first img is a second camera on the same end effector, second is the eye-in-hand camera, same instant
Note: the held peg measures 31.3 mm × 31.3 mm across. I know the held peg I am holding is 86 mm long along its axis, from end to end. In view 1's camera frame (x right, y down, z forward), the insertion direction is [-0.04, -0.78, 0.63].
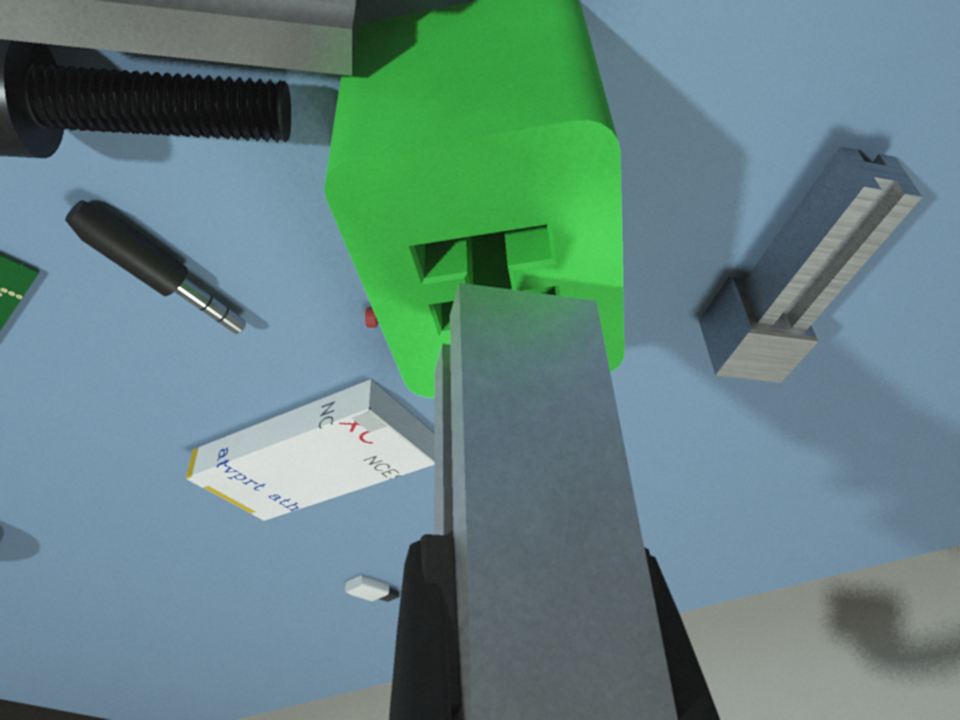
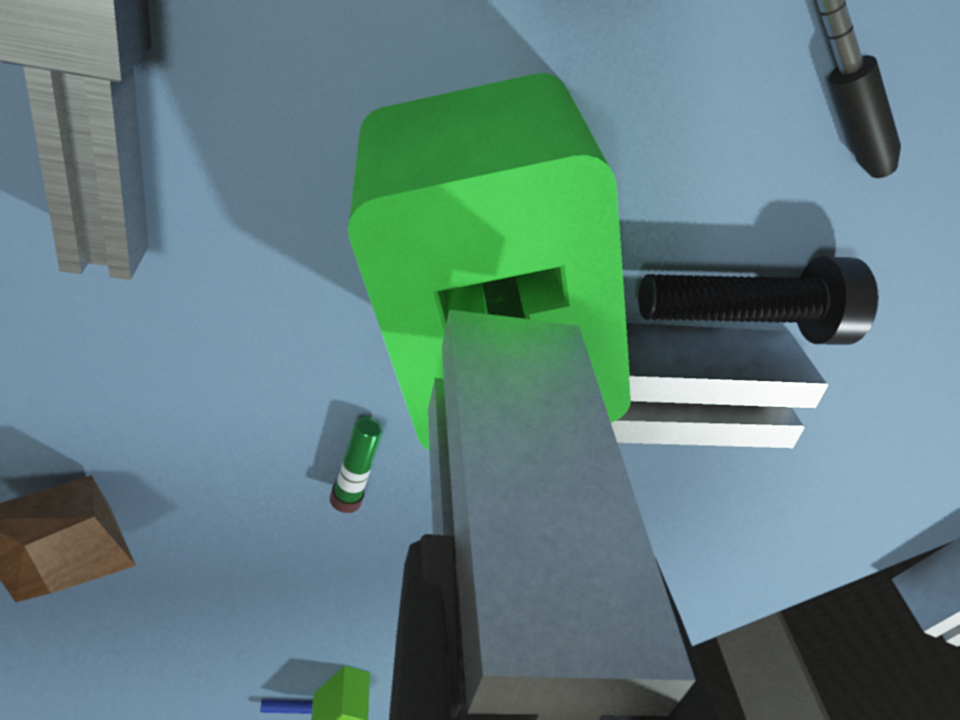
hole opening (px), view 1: [490, 284]
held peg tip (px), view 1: [511, 337]
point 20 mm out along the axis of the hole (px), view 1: [494, 346]
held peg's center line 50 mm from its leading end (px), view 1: [528, 535]
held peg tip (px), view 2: [500, 369]
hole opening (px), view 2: [508, 330]
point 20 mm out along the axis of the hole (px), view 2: [518, 379]
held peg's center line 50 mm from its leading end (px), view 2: [528, 535]
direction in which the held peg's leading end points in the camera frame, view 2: [-0.08, -0.63, 0.78]
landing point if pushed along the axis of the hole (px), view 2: [493, 328]
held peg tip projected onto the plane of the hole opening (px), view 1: [506, 286]

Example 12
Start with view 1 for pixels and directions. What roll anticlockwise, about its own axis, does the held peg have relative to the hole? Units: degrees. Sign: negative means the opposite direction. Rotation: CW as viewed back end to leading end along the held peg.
-22.4

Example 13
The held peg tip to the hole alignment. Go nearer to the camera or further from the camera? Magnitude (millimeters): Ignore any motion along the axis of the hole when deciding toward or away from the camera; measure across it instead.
nearer, 1 mm

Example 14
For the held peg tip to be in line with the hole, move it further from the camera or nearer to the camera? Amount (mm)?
nearer, 1 mm

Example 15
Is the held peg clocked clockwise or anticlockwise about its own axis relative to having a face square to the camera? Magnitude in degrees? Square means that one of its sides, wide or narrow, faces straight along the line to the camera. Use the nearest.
clockwise, 17.8 degrees

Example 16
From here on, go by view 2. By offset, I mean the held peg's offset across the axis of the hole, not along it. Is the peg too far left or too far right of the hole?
left

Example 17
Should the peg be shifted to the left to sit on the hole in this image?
No
